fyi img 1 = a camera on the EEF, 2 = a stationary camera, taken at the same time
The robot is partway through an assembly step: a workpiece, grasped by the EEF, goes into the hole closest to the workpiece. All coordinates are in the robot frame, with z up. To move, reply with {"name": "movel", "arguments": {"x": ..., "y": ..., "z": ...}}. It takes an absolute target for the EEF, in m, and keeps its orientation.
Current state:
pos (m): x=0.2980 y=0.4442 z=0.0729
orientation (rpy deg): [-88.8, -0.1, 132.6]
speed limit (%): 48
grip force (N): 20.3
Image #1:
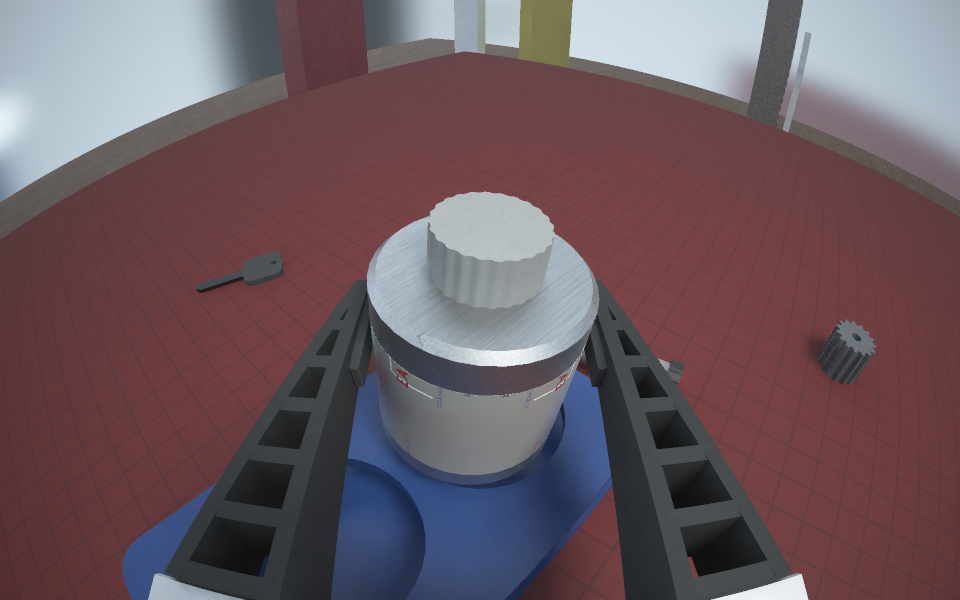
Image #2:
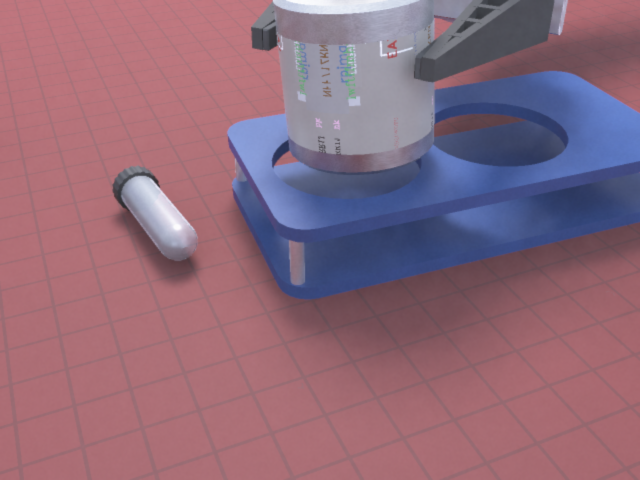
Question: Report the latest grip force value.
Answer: 20.3 N
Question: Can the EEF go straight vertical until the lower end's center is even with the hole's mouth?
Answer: {"name": "movel", "arguments": {"x": 0.2980, "y": 0.4442, "z": 0.0675}}
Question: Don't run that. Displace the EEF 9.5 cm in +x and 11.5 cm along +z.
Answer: {"name": "movel", "arguments": {"x": 0.3930, "y": 0.4442, "z": 0.1879}}
